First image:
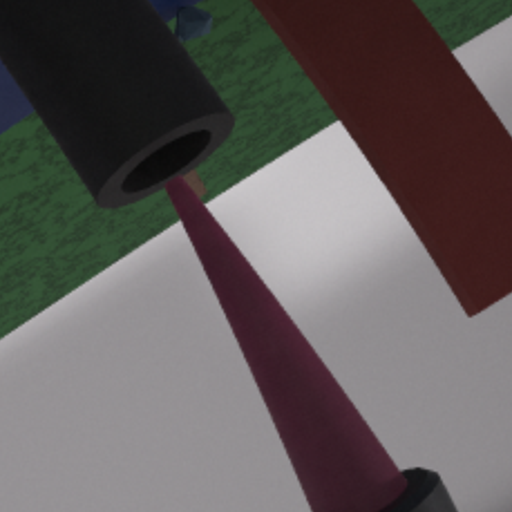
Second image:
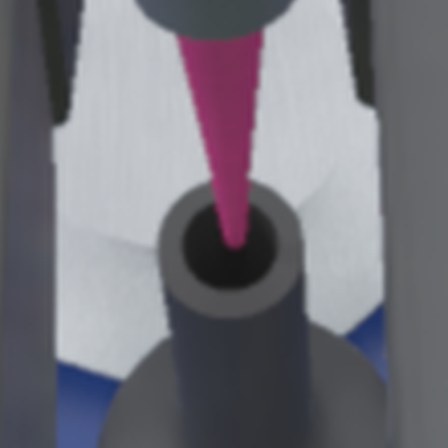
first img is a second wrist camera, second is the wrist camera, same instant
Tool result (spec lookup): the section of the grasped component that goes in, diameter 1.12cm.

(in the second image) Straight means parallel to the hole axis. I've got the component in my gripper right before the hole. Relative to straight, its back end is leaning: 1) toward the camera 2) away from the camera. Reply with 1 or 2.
2
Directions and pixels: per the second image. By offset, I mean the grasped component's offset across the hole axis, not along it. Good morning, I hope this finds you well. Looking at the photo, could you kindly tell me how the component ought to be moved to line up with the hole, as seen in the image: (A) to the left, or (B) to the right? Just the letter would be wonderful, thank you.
A
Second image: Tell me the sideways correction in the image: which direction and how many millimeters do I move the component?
Left, 0.7 mm
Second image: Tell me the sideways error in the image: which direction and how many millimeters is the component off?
Right, 0.7 mm
